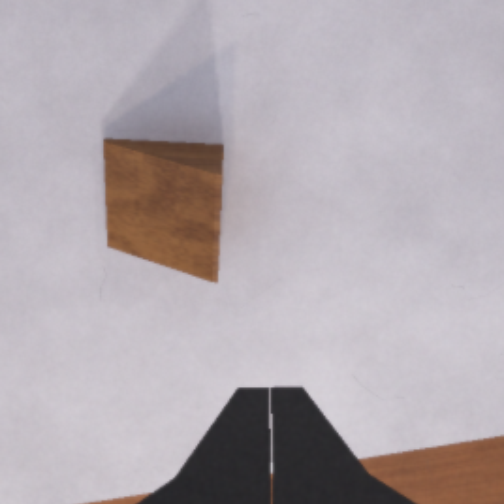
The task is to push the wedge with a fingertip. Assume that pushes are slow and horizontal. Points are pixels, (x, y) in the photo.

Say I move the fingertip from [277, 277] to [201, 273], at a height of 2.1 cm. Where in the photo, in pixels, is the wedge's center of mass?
[177, 206]

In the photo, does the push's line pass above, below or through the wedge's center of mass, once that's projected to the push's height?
Below it

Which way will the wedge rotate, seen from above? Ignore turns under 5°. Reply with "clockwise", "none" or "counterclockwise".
clockwise
